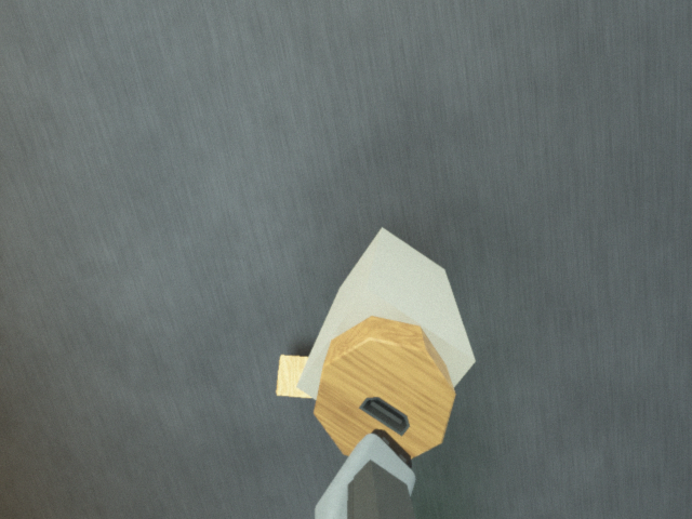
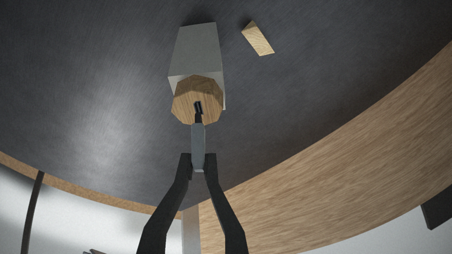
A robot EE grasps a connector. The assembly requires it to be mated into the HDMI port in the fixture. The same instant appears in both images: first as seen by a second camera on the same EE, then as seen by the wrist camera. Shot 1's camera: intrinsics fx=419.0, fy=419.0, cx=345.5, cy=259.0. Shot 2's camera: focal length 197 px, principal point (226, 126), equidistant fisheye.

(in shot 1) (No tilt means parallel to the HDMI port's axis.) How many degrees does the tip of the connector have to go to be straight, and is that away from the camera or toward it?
9°, toward the camera

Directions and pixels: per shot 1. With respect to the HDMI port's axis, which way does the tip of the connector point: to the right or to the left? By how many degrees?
right, 14 deg

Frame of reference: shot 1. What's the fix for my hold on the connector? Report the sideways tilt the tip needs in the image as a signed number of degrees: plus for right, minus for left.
-14°

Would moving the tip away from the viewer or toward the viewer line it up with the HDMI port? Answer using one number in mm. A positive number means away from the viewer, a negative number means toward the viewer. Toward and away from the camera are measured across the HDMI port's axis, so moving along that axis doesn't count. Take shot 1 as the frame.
-3

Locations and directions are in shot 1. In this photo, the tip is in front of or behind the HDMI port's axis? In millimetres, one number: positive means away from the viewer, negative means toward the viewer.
3

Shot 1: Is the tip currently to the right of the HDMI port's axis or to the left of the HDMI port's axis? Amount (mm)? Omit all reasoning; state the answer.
right, 2 mm

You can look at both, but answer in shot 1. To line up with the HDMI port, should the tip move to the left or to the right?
left
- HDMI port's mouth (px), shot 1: (386, 414)
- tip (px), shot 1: (392, 447)
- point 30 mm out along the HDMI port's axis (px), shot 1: (386, 484)
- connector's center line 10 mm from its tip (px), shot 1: (383, 465)
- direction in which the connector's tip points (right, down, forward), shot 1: [0.33, -0.04, 0.94]
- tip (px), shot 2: (198, 116)
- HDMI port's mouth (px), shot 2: (198, 108)
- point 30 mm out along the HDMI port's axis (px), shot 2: (195, 138)
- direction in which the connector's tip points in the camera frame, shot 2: [-0.05, -0.92, 0.38]
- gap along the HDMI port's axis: 12 mm
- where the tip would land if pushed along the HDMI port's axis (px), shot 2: (199, 105)
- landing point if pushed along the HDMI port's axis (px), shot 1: (391, 423)

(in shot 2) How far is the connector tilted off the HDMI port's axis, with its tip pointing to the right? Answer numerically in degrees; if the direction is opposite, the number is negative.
-5

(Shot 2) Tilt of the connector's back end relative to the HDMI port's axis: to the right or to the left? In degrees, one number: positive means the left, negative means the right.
-5
